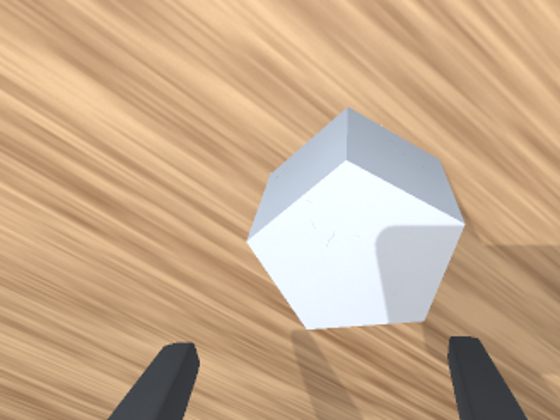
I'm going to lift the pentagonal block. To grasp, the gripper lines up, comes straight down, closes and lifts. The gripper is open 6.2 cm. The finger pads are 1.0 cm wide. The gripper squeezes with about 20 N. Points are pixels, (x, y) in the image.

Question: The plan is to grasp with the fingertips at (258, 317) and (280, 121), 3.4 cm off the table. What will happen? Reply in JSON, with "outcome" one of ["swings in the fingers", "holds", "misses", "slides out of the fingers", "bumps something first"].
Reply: {"outcome": "slides out of the fingers"}
